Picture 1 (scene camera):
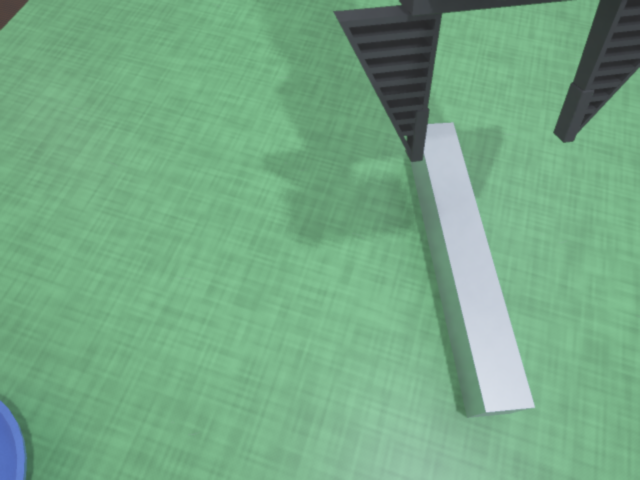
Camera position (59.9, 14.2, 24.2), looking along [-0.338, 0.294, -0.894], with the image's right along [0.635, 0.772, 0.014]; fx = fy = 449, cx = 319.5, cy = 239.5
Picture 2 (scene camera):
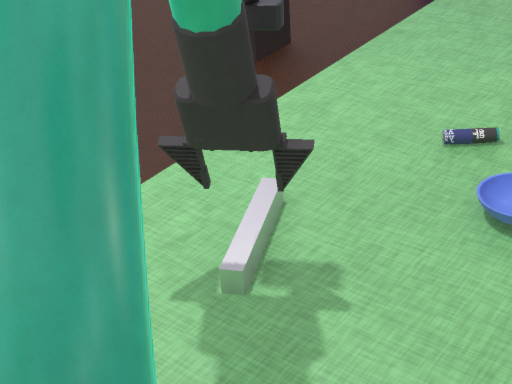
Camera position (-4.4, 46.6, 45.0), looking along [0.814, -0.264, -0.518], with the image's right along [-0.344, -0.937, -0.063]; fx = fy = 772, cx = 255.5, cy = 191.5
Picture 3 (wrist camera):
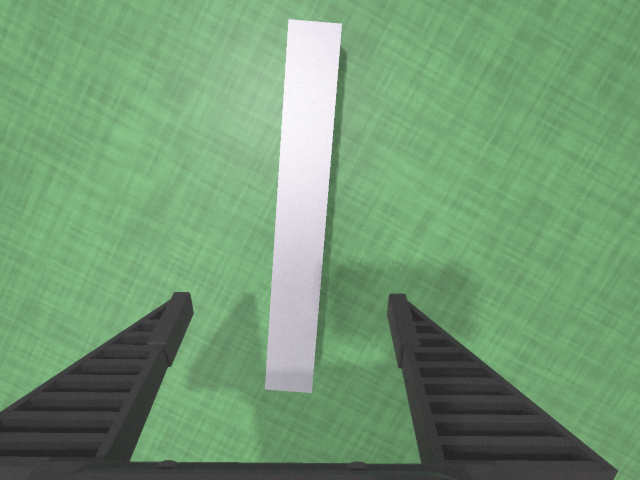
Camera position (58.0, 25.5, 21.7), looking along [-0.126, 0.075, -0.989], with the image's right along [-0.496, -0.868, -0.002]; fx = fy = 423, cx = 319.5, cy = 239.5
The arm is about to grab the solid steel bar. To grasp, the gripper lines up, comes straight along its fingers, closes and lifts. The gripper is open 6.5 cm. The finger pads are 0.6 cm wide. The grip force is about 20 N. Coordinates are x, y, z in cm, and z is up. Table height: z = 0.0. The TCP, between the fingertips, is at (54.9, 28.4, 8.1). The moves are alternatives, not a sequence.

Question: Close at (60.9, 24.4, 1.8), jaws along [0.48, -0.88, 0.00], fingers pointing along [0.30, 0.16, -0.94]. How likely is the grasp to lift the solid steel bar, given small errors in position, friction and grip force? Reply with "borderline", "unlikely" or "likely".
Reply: unlikely

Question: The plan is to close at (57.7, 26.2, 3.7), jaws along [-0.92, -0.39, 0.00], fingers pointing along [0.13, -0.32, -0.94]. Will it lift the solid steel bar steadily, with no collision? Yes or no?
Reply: No

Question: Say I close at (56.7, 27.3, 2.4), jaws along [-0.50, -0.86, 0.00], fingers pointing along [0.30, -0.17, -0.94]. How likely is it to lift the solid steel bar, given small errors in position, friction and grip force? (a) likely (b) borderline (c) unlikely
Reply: a

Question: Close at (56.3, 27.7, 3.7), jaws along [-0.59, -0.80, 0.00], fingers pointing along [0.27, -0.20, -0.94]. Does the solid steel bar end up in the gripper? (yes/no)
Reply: no
